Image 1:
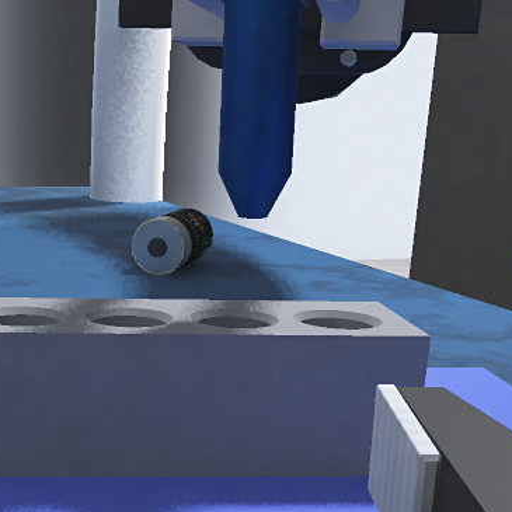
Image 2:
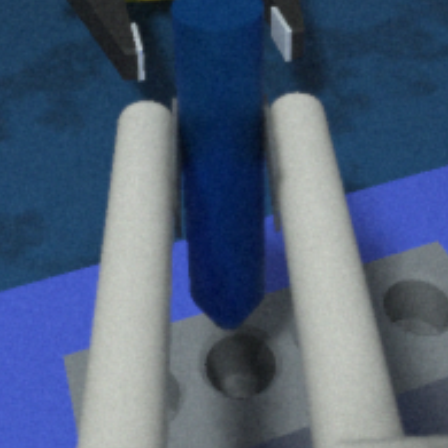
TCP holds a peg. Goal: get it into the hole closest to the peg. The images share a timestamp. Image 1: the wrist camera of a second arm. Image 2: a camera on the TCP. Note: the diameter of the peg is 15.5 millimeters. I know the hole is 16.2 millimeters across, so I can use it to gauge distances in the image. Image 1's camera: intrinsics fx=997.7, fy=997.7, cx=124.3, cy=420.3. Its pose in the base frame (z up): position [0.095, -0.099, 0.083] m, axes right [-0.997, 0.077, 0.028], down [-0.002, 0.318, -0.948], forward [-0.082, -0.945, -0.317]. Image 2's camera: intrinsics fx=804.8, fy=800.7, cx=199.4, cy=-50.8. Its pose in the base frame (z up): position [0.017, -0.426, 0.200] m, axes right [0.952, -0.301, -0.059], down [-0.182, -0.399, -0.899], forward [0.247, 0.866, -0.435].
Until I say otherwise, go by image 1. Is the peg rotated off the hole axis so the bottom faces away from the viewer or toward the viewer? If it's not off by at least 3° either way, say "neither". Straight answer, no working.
neither

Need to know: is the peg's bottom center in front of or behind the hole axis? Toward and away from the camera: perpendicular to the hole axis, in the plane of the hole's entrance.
Behind

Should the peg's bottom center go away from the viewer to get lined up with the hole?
No

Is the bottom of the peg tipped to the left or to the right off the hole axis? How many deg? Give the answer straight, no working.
1.0° right
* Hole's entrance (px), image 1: (234, 318)
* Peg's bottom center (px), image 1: (252, 217)
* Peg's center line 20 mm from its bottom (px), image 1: (257, 119)
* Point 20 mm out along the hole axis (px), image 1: (240, 224)
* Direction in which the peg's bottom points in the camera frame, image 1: [-0.01, 0.95, 0.31]
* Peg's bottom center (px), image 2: (228, 318)
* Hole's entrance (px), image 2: (240, 360)
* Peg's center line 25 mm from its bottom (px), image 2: (225, 229)
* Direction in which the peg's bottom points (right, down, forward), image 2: [0.04, 0.90, 0.44]
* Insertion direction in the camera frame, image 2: [0.06, 0.90, 0.43]
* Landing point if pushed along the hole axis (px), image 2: (232, 384)
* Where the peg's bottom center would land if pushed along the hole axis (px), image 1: (246, 313)
